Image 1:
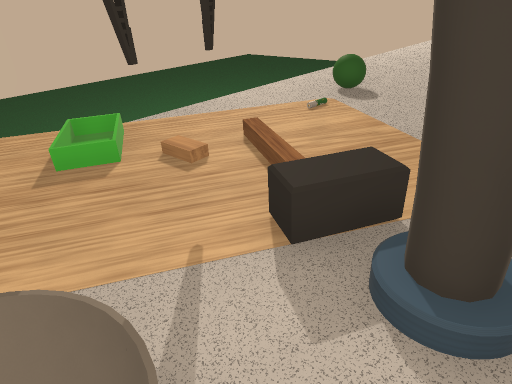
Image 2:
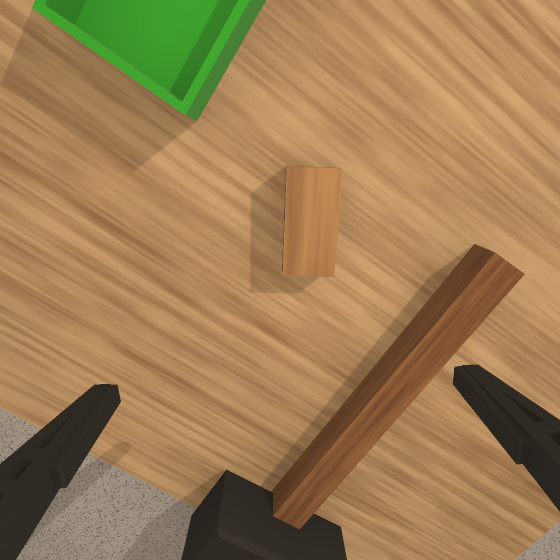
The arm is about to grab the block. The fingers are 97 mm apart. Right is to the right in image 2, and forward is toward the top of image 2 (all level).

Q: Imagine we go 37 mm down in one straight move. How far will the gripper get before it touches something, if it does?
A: All the way
